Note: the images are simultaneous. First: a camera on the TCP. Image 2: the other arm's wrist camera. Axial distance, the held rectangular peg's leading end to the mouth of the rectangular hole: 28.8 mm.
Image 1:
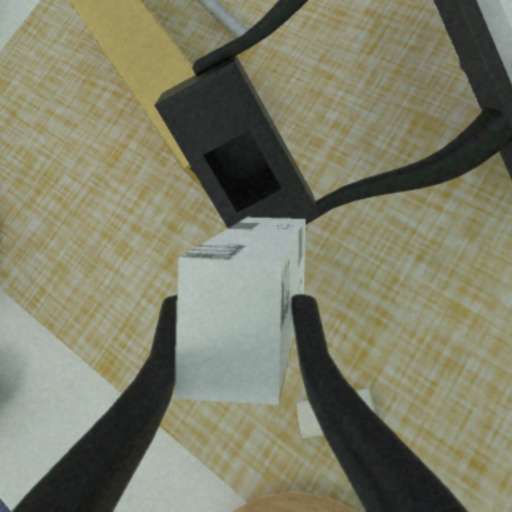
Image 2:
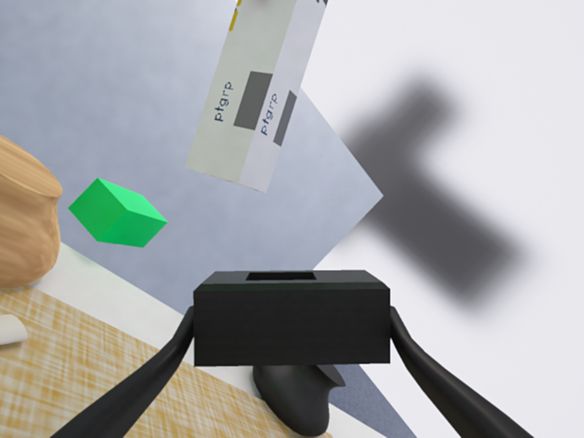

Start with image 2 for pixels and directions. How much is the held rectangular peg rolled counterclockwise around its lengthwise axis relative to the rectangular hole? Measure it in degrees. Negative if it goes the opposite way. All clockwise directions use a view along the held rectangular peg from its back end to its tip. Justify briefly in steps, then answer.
Across its tip, its midline runs from x=201, y=172 to x=253, y=188
Matched to the rectangular hole, that would run from x=193, y=169 to x=258, y=190
So it's rolled about 29° clockwise
Answer: -29
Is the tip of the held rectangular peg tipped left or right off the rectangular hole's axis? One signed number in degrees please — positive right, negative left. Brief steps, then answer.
Tip at x=226, y=180
50 mm back along its center line: x=277, y=19
If it were straight, that would be at x=224, y=11
The difference has a component of 53.0 px right
At about 3.4 px/mm, that's 53.0 / 3.4 = 15.6 mm
Its back end leans asin(15.6 / 50) = 18° that way, so its tip points left
Answer: -18
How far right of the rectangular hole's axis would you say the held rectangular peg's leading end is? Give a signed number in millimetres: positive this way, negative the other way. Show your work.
Tip at x=226, y=180, rectangular hole at x=281, y=275
Gap along the axis ≈ 28.8 mm
Pushed straight in, it lands at x=227, y=276
Its miss has a component of 54.1 px left
Scale that way ≈ 3.35 px/mm
Offset = 54.1 / 3.35 = 16.1 mm
Answer: -16.1
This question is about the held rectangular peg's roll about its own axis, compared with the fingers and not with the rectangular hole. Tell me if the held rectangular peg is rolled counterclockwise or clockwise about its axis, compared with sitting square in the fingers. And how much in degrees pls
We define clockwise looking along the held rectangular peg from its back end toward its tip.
Clockwise, 1 degree
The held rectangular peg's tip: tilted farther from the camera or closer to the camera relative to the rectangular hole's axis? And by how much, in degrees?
Farther, 2 degrees
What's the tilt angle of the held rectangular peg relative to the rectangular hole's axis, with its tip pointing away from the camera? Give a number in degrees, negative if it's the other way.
+2
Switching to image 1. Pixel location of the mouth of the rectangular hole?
x=242, y=172
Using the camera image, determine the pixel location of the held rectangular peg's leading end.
x=275, y=257
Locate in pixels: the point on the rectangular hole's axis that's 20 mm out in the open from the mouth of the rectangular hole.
x=243, y=194
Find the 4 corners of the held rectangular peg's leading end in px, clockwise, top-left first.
x=247, y=217, x=305, y=219, x=303, y=298, x=245, y=296
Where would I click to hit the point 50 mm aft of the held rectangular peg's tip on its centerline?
x=249, y=296
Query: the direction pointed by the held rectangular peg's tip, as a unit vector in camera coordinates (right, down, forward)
[0.11, 0.04, 0.99]
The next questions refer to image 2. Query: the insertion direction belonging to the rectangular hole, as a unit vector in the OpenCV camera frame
[0.01, 1.00, 0.01]
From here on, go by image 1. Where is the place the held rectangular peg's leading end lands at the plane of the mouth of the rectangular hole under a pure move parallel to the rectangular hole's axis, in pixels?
x=270, y=217
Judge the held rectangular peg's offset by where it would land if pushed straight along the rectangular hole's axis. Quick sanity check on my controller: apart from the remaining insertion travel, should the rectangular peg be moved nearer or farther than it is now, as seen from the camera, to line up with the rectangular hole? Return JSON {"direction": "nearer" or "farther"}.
{"direction": "nearer"}
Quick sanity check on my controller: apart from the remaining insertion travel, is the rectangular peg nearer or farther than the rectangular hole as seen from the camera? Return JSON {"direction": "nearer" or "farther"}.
{"direction": "farther"}
